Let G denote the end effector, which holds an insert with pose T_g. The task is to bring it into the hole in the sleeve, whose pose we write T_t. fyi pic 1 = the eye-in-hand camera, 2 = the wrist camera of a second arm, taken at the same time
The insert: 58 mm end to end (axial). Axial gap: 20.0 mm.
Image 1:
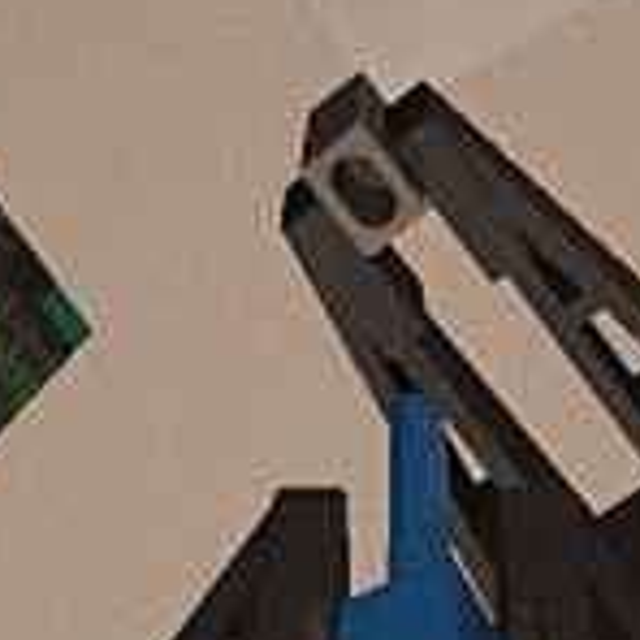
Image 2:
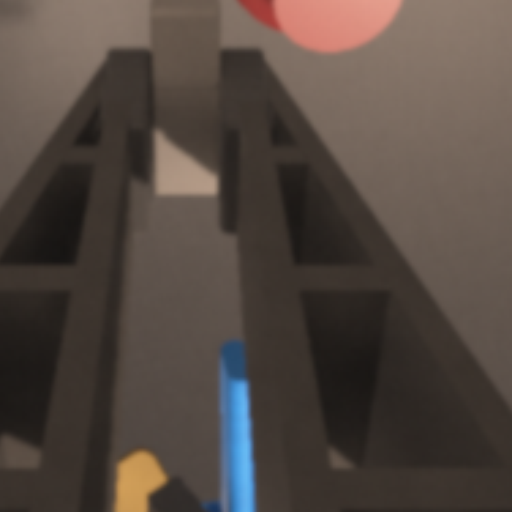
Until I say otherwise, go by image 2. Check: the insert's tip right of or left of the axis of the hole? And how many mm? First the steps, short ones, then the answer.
Leading end at [237, 360], hole at [185, 170]
Gap along the axis ≈ 20.0 mm
Pushed straight in, it lands at [242, 256]
Its miss has a component of 58.9 px right
Scale that way ≈ 6.99 px/mm
Offset = 58.9 / 6.99 = 8.4 mm
Answer: Right, 8.4 mm
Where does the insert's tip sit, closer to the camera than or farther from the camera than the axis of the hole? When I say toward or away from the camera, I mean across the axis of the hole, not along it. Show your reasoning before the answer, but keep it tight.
Image 2: leading end at [237, 360], hole at [185, 170]
Image 1: leading end at [418, 425], hole at [363, 191]
Let g be the gap along the axis, d the offset away from image 2's camera, and s the offset to the right in image 2
s ≈ 8.4 mm
In image 2 it looks 27.6 mm out along the axis: 0.8 g - 0.59 d + 0.02 s = 27.6
In image 1 it looks 6.2 mm across the axis (right is positive): -0.66 d - 0.75 s = 6.2
Solving: g = 20.3 mm, d = -18.9 mm
Answer: Closer
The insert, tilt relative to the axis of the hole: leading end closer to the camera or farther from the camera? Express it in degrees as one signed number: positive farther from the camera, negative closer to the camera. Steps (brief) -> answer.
Leading end at [237, 360]
30 mm back along its center line: [237, 488]
If it were straight, that would be at [231, 487]
The difference has a component of 0.8 px closer to the camera
At about 5.46 px/mm, that's 0.8 / 5.46 = 0.1 mm
Its back end leans asin(0.1 / 30) = 0° that way
Answer: 0
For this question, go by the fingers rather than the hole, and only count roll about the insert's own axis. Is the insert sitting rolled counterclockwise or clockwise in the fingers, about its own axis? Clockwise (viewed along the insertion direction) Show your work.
Across its leading end, its midline runs from [223, 362] to [252, 358]
Square in the fingers, that would run from [226, 367] to [249, 353]
So it's rolled about 27° counterclockwise
Answer: Counterclockwise
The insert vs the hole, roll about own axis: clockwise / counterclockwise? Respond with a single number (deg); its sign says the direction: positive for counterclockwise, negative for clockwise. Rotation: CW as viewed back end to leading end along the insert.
-10
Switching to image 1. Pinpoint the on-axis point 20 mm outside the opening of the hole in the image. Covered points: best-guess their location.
[363, 243]
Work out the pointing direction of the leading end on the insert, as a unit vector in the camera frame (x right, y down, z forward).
[-0.01, -0.53, 0.85]
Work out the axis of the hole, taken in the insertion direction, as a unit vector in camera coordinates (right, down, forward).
[-0.03, -0.51, 0.86]
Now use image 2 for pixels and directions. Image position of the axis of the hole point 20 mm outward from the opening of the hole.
[185, 268]
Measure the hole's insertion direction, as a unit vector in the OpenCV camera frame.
[0.00, -0.84, -0.54]
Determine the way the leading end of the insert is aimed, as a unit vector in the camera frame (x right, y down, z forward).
[-0.03, -0.84, -0.54]
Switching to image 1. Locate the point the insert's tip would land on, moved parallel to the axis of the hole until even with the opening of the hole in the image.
[413, 357]
